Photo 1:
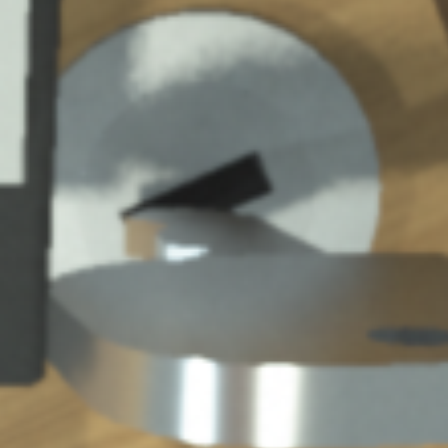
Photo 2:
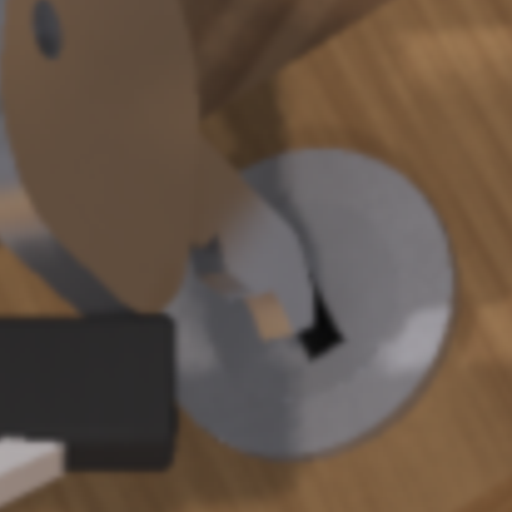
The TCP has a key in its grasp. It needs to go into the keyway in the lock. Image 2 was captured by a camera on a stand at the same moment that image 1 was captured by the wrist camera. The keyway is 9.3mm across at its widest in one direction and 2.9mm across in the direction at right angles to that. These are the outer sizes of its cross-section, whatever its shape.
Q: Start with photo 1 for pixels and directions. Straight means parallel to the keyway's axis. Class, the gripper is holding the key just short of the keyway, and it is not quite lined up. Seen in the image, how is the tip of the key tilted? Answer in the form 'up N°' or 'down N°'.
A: down 4°

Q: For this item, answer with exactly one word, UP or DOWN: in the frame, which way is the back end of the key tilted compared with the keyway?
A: UP

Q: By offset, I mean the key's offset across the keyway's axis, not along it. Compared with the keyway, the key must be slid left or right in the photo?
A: Right

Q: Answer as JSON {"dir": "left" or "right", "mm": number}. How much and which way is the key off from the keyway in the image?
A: {"dir": "left", "mm": 2.0}

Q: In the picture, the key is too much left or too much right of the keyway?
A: Too much left

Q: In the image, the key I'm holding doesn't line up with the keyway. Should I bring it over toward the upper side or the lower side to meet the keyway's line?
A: upper

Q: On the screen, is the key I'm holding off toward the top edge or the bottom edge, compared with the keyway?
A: bottom

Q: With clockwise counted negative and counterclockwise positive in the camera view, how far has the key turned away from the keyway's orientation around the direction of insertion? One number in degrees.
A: -25°

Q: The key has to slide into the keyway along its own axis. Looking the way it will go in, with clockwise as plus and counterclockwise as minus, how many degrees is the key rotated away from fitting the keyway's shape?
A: +25°

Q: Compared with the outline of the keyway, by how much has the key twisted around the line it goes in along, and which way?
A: Clockwise, 25°.

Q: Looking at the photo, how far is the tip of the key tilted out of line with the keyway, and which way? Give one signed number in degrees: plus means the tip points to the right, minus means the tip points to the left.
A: -9°

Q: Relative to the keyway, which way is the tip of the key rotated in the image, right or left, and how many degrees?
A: Left, 9 degrees
